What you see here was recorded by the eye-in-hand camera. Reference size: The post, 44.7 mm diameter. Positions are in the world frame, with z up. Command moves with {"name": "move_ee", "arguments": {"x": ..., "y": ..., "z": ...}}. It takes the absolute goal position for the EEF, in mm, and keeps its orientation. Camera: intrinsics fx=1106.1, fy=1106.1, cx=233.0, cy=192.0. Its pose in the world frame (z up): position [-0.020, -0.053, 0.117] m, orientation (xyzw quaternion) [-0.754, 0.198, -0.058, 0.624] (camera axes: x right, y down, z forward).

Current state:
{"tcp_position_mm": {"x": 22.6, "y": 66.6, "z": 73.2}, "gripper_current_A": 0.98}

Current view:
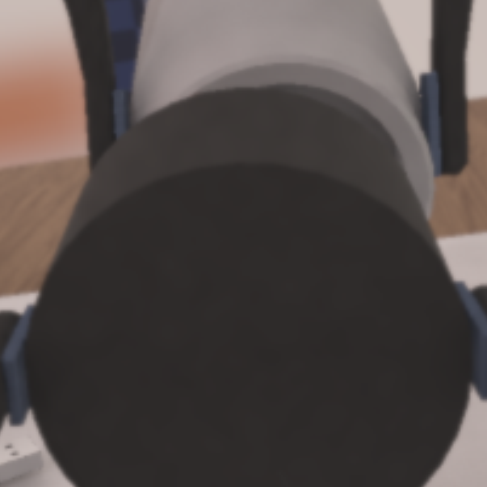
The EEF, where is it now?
{"x": 22.6, "y": 66.6, "z": 73.2}
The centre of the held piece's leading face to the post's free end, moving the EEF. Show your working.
Now at {"x": 22.6, "y": 66.6, "z": 73.2}
Move by {"x": 10.7, "y": 9.8, "z": 4.7}
x: 22.6 + 10.7 = 33.3
y: 66.6 + 9.8 = 76.4
z: 73.2 + 4.7 = 77.9
Answer: {"name": "move_ee", "arguments": {"x": 33.3, "y": 76.4, "z": 77.9}}
